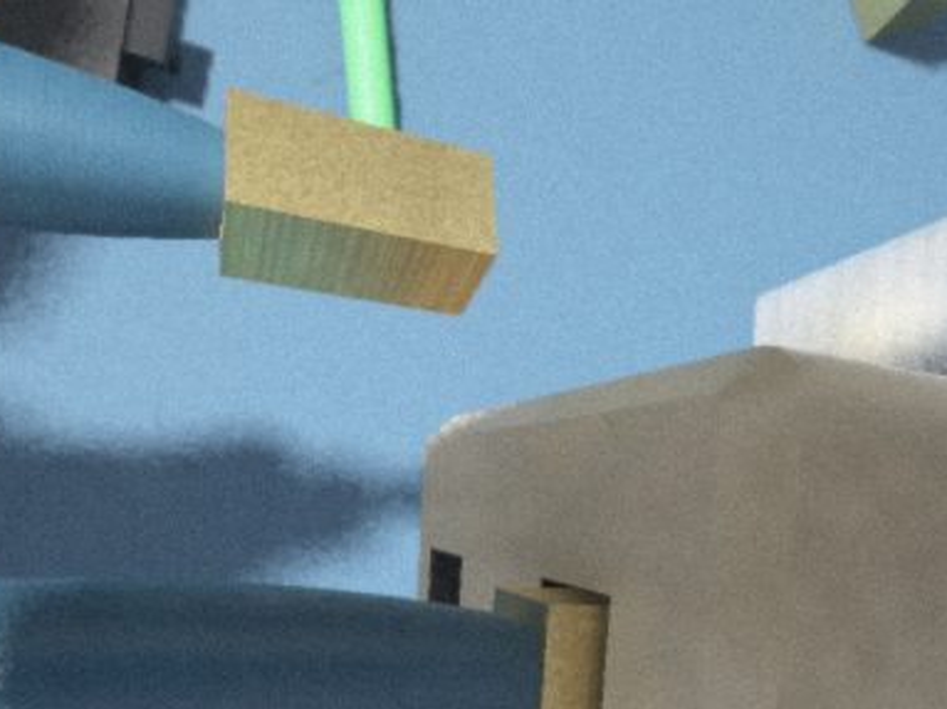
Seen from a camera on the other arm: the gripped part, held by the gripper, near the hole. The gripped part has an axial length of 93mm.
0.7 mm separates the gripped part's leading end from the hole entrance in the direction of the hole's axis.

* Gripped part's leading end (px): (476, 239)
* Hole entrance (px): (442, 606)
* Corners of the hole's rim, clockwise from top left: (431, 550), (461, 558), (455, 668), (425, 648)
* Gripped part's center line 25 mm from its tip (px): (71, 154)
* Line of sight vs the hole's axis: 73°
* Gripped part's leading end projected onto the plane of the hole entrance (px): (486, 241)
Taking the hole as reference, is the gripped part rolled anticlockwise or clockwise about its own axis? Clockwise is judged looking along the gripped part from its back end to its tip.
Anticlockwise
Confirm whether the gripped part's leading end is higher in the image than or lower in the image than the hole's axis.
Higher
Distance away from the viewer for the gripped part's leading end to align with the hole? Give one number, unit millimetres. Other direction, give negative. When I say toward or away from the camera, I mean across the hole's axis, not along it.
3.6
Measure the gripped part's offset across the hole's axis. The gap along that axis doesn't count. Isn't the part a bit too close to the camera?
Yes
